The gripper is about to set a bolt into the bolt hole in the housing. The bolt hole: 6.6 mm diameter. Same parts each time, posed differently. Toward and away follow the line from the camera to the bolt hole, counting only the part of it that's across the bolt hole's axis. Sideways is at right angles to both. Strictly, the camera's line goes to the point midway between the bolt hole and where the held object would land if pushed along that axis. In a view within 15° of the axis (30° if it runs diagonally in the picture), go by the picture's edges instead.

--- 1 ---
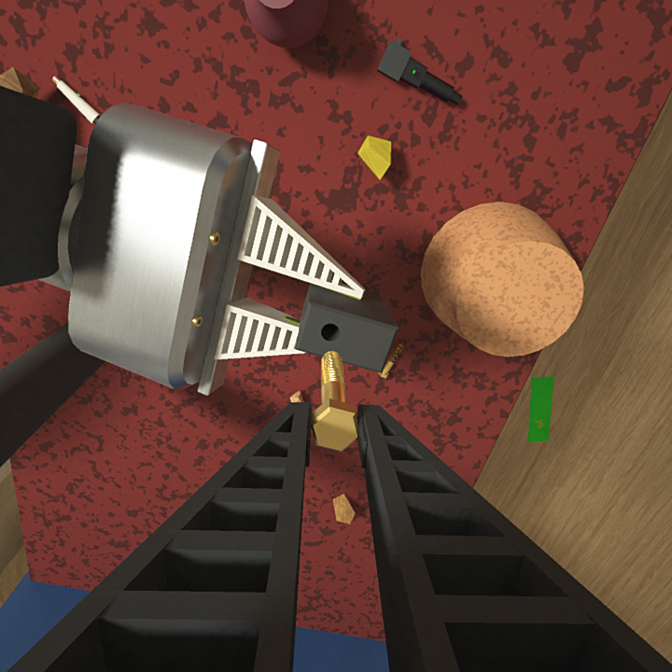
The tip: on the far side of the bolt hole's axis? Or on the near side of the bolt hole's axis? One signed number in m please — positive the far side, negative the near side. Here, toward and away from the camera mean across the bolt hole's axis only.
0.0000
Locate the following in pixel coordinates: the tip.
(331, 360)
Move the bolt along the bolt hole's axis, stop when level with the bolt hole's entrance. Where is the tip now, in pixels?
(330, 332)
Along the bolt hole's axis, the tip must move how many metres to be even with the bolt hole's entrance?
0.0264 m

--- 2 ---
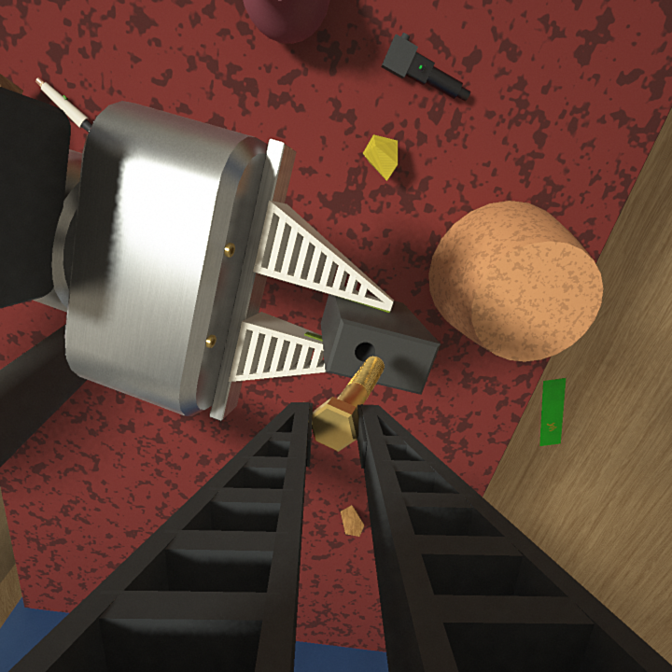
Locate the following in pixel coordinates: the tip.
(374, 365)
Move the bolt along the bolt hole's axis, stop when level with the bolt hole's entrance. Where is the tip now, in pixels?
(369, 351)
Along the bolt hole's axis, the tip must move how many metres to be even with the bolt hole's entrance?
0.0115 m

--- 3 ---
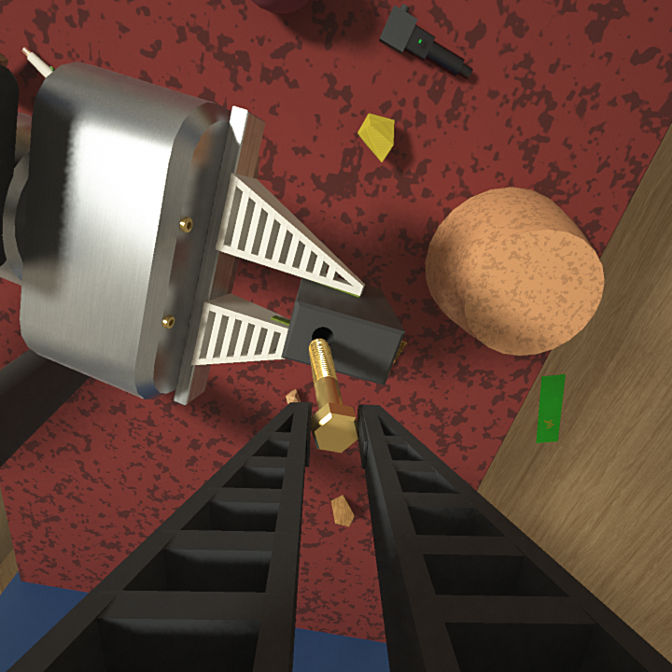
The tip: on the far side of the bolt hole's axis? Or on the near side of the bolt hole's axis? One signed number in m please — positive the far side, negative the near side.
+0.0018
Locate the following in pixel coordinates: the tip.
(318, 347)
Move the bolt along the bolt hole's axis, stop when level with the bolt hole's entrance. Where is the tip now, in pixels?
(319, 343)
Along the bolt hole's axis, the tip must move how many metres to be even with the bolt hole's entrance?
0.0036 m

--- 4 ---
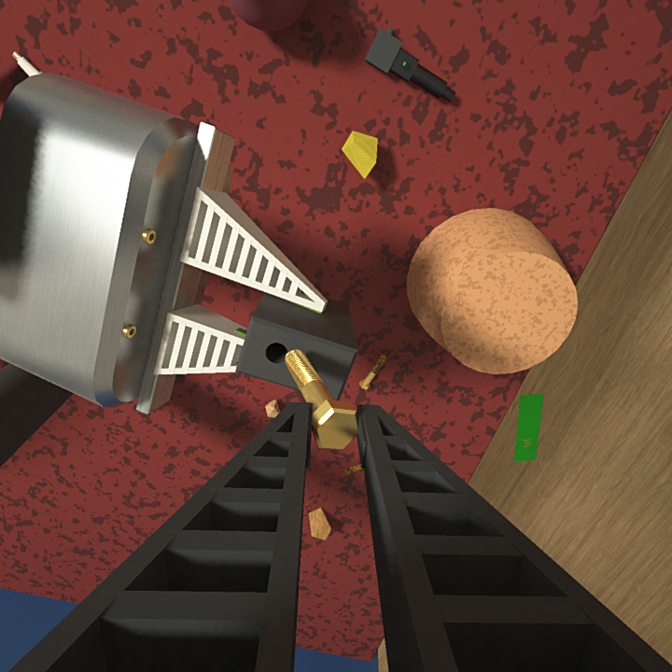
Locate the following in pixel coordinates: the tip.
(294, 358)
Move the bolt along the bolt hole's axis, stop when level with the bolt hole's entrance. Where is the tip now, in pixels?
(295, 353)
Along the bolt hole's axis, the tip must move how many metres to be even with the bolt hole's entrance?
0.0044 m

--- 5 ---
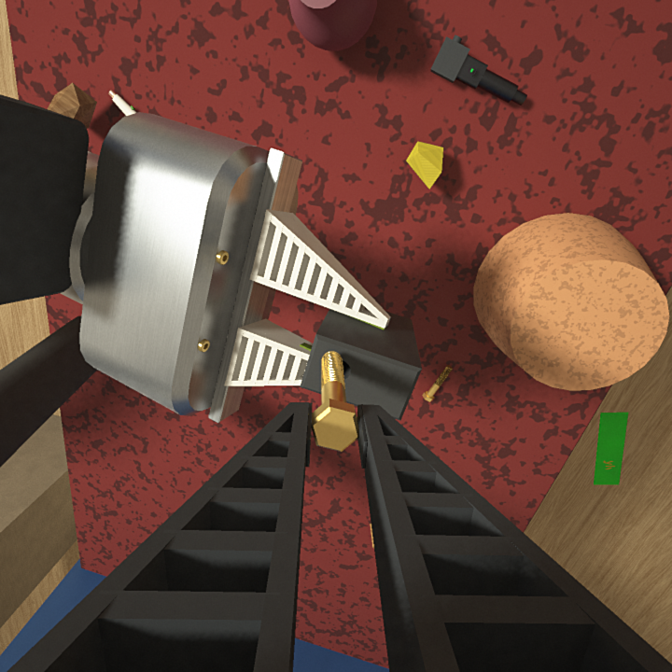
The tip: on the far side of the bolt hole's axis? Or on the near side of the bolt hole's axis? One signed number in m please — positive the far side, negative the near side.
-0.0037
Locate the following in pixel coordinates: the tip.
(331, 360)
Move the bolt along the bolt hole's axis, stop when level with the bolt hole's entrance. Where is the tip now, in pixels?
(333, 356)
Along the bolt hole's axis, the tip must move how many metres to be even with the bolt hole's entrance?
0.0033 m

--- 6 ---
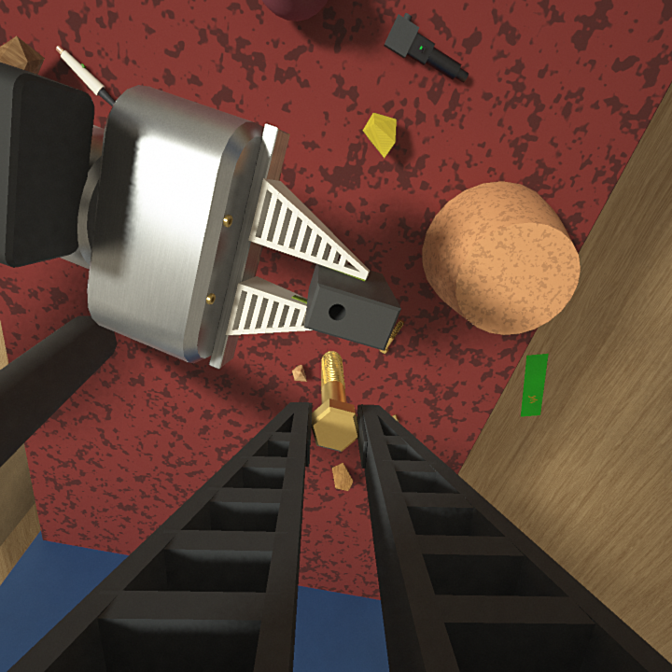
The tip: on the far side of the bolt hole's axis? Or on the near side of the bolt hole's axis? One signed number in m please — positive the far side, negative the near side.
+0.0013
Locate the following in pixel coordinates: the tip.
(331, 360)
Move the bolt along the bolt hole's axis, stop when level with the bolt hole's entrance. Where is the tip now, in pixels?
(329, 316)
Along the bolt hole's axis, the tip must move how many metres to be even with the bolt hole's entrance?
0.0388 m

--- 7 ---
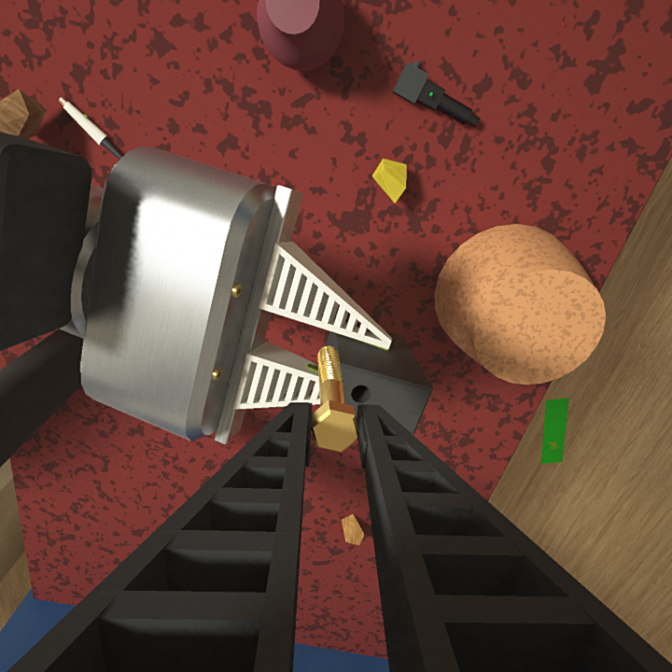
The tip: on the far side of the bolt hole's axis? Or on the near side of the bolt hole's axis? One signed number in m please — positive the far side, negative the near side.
-0.0199
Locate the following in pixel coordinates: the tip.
(328, 354)
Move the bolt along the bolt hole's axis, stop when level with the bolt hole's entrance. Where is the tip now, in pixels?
(327, 341)
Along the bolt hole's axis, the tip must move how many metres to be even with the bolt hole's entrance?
0.0120 m

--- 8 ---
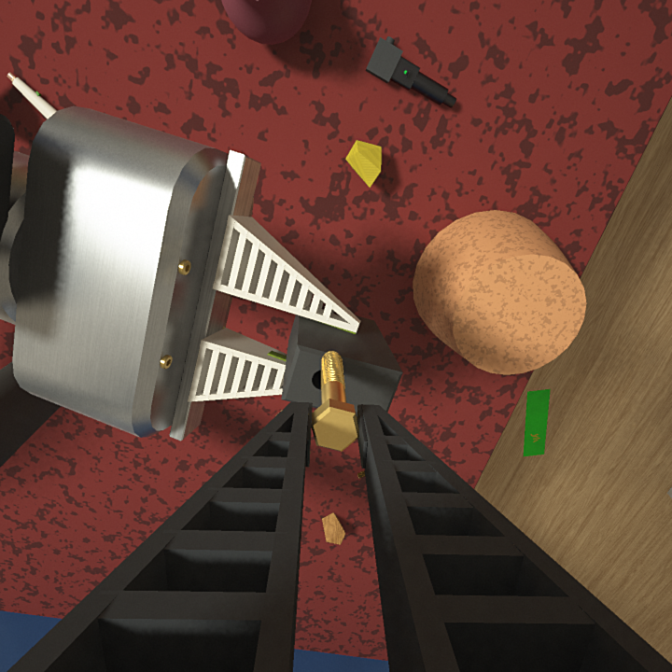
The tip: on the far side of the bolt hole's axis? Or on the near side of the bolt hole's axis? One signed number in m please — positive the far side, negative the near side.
-0.0063
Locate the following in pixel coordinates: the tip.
(331, 360)
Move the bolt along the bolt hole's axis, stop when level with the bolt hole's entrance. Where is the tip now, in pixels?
(331, 358)
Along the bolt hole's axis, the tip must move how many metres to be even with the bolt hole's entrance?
0.0010 m
